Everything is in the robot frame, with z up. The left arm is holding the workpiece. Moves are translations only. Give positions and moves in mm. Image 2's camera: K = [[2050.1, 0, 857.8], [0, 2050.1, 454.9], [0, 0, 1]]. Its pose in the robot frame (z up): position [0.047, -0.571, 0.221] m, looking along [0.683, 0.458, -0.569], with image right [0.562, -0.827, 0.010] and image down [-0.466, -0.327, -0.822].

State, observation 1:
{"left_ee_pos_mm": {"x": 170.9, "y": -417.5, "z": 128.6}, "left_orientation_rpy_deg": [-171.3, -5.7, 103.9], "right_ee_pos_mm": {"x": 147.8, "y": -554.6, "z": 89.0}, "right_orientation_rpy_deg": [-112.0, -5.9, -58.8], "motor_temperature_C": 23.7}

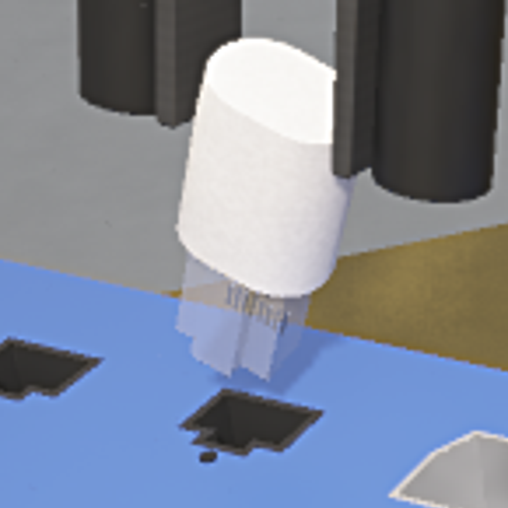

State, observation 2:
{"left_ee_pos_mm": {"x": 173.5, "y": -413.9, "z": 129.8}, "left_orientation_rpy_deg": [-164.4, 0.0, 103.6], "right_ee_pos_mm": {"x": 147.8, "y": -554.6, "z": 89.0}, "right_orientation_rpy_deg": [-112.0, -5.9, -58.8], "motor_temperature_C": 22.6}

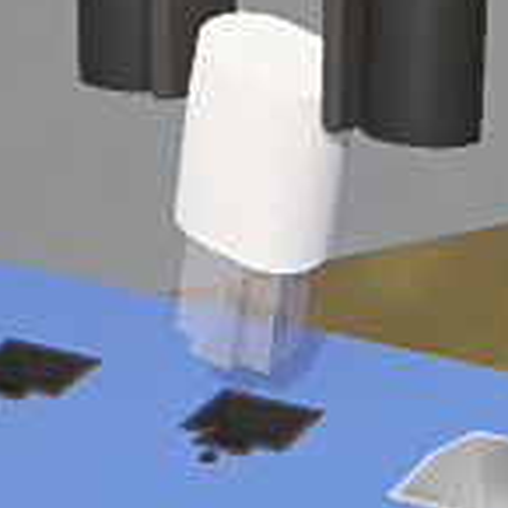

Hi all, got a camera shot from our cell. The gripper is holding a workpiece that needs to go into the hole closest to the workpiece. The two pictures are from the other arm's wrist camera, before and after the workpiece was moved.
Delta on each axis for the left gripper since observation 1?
{"x": 2.6, "y": 3.6, "z": 1.2}
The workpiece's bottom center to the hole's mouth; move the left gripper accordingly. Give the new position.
{"x": 174.5, "y": -412.4, "z": 117.8}
